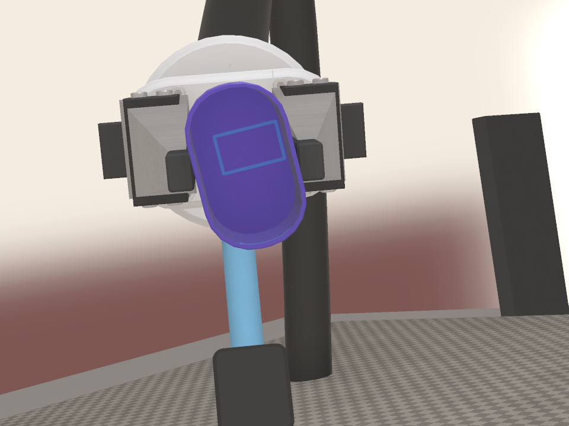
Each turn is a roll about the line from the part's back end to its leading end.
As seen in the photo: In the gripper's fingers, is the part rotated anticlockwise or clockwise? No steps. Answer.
Anticlockwise

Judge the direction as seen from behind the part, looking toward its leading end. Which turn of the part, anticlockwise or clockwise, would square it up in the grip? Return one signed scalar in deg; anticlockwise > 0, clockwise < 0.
10

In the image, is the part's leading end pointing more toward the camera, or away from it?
Toward
